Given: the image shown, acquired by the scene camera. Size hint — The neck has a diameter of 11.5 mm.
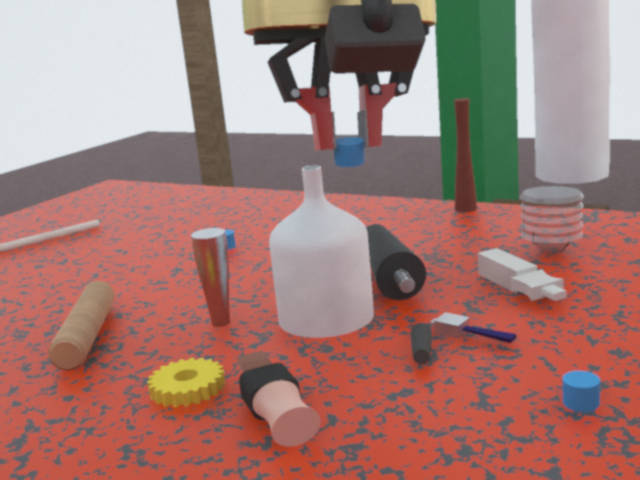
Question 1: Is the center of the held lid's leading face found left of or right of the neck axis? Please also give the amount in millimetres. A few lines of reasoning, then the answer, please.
Leading end at (349, 162), neck at (311, 167)
Gap along the axis ≈ 6.2 mm
Pushed straight on, it lands at (350, 173)
Its miss has a component of 38.2 px right
Scale that way ≈ 1.7 px/mm
Offset = 38.2 / 1.7 = 22.5 mm
So: 22.5 mm right

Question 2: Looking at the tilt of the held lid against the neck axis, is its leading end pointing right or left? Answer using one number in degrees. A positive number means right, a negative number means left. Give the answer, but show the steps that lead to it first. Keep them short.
Leading end at (349, 162)
10 mm back along its center line: (348, 145)
If it were straight, that would be at (348, 145)
The difference has a component of 0.7 px right
At about 1.76 px/mm, that's 0.7 / 1.76 = 0.4 mm
Its back end leans asin(0.4 / 10) = 2° that way, so its leading end points left
So: -2

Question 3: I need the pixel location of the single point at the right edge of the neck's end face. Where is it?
(320, 166)

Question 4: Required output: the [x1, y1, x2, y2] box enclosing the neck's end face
[302, 165, 320, 170]

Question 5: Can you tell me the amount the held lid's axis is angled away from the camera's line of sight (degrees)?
72
